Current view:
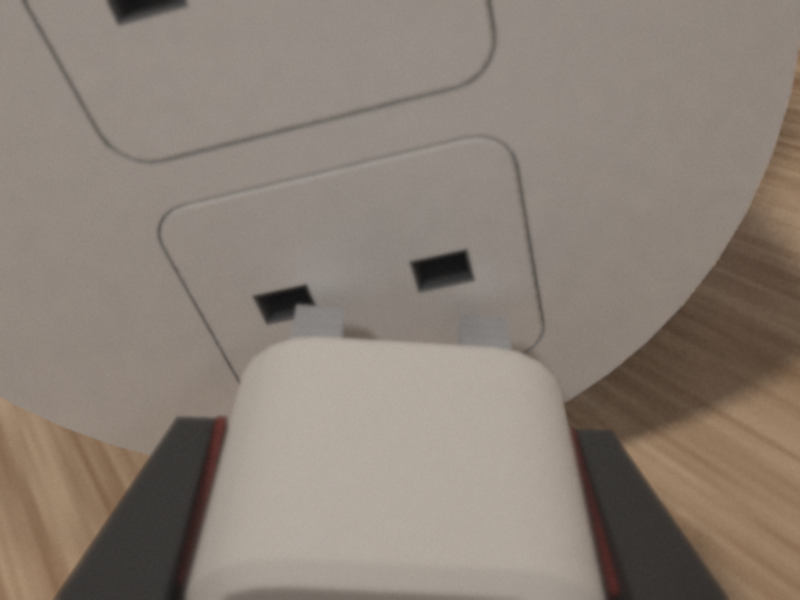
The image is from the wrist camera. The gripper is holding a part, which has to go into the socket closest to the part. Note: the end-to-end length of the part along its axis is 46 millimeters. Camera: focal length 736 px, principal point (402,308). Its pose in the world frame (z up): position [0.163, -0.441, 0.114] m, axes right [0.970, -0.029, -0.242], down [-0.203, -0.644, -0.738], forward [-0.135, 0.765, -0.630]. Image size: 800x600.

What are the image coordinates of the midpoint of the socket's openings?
(363,288)

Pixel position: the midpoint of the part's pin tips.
(401,320)

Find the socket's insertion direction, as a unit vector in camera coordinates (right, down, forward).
[-0.03, -0.64, 0.76]

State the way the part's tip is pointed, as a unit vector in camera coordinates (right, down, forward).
[0.01, -0.64, 0.77]

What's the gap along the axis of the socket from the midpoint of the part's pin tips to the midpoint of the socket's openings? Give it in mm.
2 mm

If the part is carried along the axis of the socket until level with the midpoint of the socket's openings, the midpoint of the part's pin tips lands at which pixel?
(400,309)

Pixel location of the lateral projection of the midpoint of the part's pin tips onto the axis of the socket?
(363,299)

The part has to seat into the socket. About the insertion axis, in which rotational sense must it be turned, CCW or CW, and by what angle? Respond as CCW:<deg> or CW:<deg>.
CCW:18.0

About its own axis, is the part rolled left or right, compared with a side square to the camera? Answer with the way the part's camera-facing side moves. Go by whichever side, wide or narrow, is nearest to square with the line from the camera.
right

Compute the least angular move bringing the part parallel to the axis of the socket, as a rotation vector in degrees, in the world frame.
[1, 0, 2]

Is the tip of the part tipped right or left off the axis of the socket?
right

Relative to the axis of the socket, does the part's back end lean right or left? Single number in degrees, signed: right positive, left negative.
-2.4

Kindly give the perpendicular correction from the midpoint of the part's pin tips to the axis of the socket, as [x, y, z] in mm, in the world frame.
[-4.0, 0.0, 5.0]

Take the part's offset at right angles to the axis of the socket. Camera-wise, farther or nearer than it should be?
Farther

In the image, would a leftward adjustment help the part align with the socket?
Yes

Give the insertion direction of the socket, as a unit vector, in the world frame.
[0.00, 1.00, 0.00]

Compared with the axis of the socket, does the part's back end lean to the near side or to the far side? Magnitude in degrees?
near side, 0.4°

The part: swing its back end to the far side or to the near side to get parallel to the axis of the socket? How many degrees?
far side, 0.4°
